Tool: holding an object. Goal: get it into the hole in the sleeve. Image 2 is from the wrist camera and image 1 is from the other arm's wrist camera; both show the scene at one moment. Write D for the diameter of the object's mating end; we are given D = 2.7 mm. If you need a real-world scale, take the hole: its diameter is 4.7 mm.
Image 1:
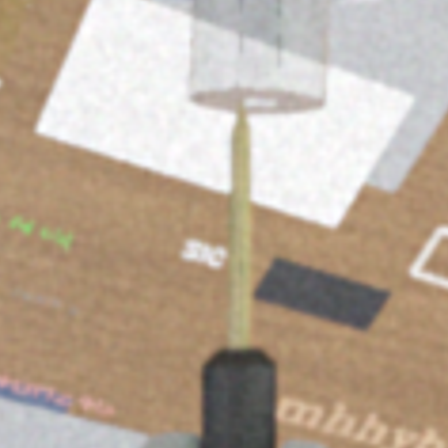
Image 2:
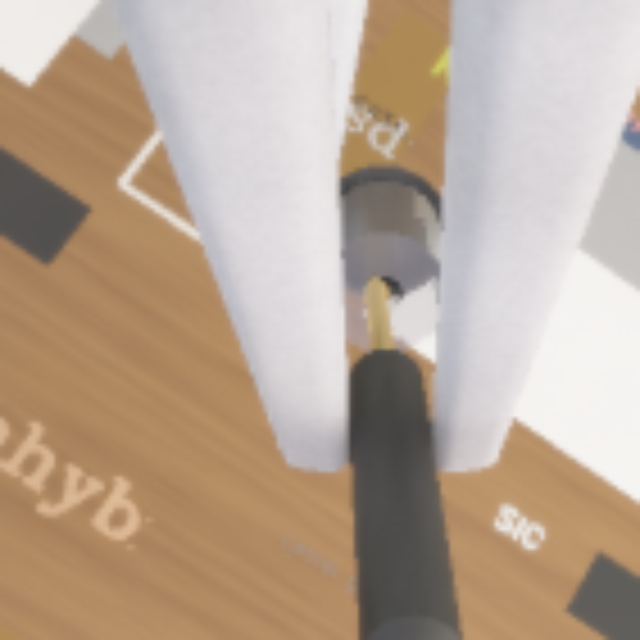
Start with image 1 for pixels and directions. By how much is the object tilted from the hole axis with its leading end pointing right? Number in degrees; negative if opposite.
-2

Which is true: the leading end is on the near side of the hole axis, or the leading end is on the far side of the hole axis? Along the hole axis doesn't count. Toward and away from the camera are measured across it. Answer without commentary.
near side

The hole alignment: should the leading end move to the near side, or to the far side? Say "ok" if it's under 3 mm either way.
ok

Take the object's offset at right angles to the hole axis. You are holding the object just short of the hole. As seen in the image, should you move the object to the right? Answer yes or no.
Yes

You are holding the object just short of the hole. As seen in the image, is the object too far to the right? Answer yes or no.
No
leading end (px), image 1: [241, 99]
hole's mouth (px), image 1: [256, 102]
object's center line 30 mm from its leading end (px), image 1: [239, 363]
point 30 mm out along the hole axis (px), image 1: [246, 362]
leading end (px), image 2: [374, 276]
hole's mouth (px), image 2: [384, 294]
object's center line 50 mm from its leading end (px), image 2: [394, 475]
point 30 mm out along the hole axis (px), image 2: [388, 399]
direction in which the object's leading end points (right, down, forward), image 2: [-0.08, -0.53, 0.84]
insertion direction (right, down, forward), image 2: [-0.04, -0.52, 0.85]
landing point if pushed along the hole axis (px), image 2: [374, 276]
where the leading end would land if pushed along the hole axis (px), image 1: [241, 98]

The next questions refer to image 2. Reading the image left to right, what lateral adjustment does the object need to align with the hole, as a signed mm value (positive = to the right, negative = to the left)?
+1.2 mm

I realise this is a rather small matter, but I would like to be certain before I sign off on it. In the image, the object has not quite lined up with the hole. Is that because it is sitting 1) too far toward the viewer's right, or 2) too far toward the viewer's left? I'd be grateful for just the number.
2
